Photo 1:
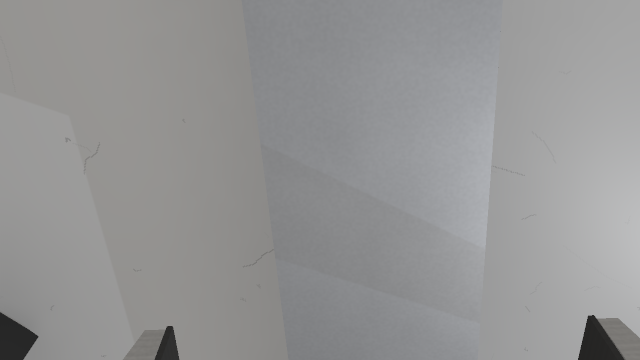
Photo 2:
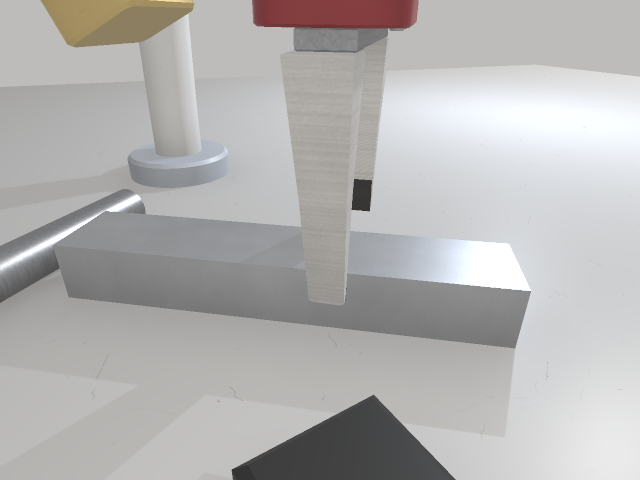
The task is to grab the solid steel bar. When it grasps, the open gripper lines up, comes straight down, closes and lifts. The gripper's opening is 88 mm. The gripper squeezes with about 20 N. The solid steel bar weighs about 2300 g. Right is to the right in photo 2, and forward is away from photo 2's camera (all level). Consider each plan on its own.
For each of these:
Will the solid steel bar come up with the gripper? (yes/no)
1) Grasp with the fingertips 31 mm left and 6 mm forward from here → no
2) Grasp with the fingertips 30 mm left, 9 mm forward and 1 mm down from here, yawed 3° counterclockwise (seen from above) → no
